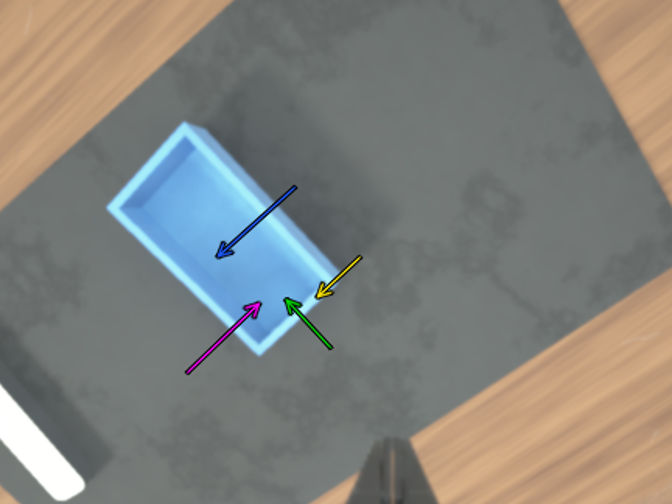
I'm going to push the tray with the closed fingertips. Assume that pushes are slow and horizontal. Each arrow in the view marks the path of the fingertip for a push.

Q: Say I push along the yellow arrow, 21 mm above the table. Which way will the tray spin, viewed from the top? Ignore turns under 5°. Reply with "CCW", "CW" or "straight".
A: CW
